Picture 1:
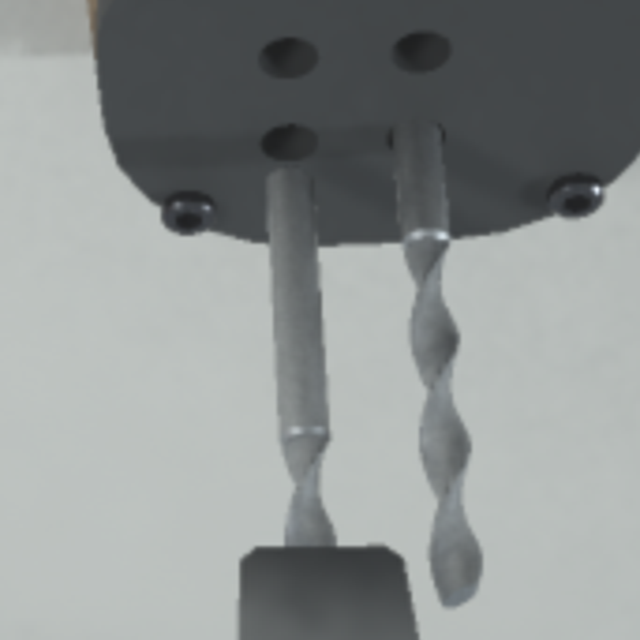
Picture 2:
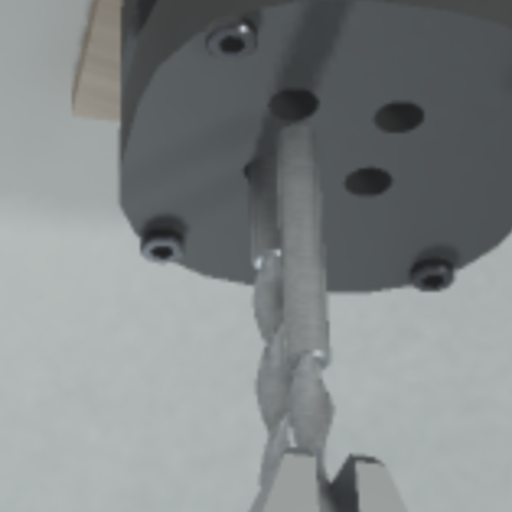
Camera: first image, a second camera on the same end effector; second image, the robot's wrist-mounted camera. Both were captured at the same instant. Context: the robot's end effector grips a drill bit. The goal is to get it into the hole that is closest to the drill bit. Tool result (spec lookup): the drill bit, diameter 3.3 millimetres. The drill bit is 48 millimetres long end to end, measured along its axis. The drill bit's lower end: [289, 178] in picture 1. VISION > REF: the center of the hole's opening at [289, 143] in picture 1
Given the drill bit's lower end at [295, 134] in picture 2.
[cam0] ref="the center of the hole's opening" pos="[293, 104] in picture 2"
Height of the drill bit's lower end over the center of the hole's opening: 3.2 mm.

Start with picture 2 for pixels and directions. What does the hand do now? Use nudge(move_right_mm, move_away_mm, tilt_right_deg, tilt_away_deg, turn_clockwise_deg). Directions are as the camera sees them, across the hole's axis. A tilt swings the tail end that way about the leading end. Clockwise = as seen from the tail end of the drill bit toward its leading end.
nudge(0.0, 0.1, 0, 0, 0)
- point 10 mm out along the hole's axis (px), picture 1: [295, 256]
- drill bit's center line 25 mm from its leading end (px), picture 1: [307, 487]
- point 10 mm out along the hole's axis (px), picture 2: [299, 203]
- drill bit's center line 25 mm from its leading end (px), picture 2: [310, 403]
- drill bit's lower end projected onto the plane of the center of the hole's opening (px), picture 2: [294, 103]
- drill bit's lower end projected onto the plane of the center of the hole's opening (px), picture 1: [287, 143]
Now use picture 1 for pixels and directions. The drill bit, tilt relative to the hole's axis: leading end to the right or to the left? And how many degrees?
0°
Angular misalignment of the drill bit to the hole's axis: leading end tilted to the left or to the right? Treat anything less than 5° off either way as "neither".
neither
